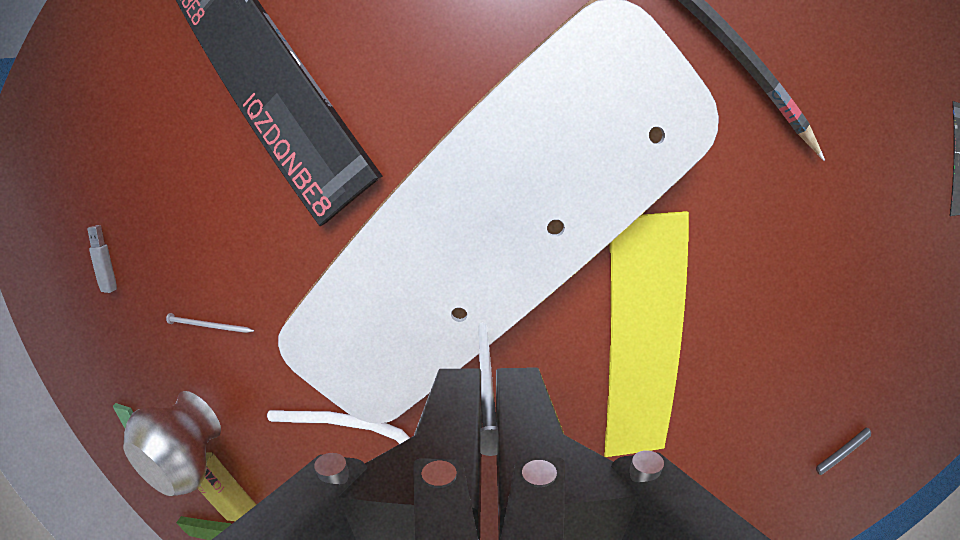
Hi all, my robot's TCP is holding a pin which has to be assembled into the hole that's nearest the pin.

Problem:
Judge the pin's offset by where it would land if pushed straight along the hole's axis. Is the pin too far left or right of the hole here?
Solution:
right
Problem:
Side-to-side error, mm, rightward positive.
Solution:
8 mm
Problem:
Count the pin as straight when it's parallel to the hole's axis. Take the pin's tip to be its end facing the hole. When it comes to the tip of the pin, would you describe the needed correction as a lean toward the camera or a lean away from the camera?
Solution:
Toward
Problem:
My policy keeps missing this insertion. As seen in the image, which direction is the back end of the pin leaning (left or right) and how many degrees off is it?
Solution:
Right, 2 degrees
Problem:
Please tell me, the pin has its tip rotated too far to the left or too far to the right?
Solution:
Too far to the left.
